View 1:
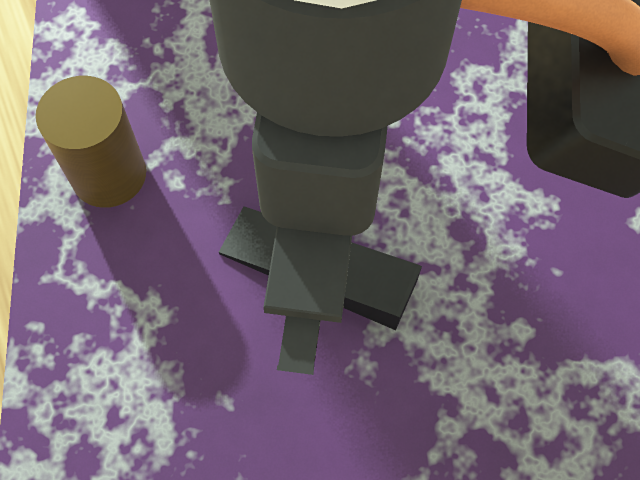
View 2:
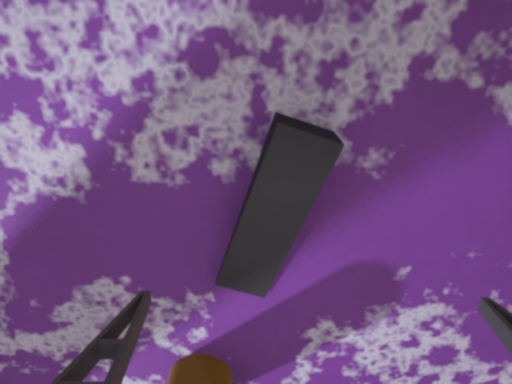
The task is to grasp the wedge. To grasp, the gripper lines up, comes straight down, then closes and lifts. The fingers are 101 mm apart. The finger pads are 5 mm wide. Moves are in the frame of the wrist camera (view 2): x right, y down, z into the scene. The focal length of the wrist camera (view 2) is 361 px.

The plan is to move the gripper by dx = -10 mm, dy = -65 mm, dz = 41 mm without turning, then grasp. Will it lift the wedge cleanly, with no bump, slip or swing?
No
